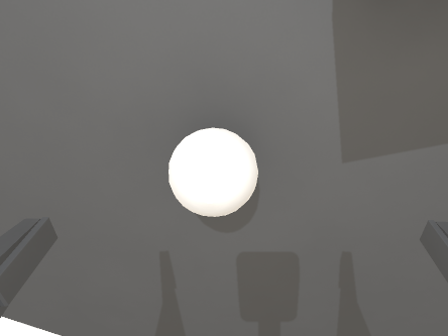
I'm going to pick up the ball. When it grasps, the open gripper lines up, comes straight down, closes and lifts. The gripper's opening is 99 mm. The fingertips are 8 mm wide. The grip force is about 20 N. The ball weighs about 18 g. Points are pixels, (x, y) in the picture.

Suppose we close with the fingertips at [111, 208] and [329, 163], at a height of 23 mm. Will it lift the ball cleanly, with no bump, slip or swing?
Yes.
